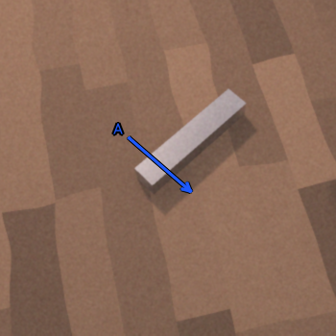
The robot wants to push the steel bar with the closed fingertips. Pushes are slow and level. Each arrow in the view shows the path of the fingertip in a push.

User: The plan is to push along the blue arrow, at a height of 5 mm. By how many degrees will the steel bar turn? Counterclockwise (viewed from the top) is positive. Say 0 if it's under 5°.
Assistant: 40
